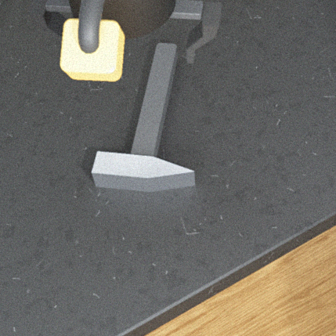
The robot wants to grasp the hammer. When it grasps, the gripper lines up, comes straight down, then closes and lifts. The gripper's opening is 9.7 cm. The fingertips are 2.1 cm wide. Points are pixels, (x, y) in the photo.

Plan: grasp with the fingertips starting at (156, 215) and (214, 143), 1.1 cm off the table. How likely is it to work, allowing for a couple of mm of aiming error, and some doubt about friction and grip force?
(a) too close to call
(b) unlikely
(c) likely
a
